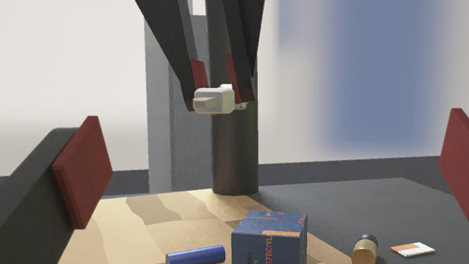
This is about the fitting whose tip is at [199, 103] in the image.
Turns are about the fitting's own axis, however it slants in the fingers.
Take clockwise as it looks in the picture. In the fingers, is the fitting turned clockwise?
yes
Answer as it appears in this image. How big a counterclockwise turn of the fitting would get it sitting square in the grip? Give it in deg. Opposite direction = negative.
+10.0
